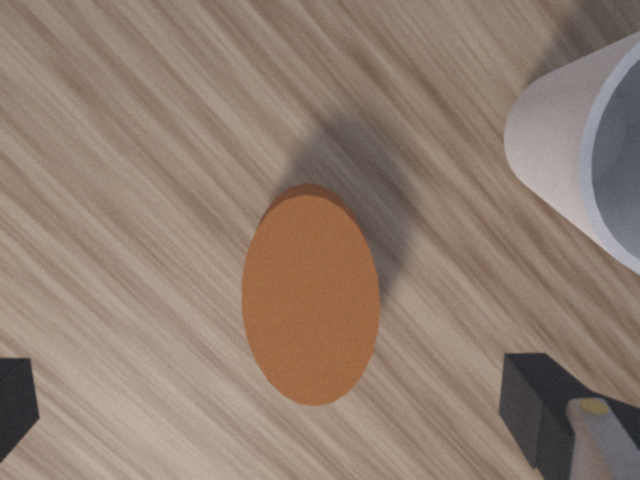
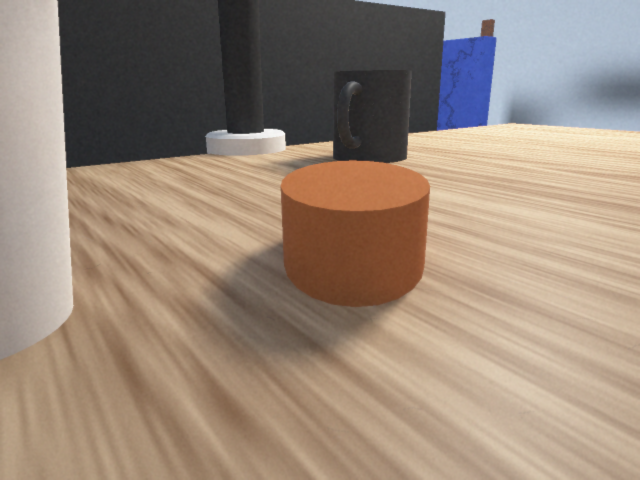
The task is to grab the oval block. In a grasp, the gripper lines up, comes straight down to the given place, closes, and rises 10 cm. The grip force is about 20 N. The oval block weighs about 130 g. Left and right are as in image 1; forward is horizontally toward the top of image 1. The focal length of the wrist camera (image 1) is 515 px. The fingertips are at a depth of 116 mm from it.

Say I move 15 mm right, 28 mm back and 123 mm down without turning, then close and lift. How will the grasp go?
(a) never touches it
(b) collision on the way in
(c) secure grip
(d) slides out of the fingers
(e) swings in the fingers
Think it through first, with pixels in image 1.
Open fingertips: (211, 301) and (434, 300)
Their height above the table: 10 mm
Way in: clear.
The fingers overlap it by 23 mm from their tips.
Width at the pads: 58 mm
Once gripped, the pads press on it head-on.
Weight: about 130 g
Center of mass: (311, 292), 6 mm horizontally from the middle of where it's gripped
The pads can hold that.
Answer: c

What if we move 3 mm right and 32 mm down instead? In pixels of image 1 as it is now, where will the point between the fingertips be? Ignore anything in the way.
(288, 327)
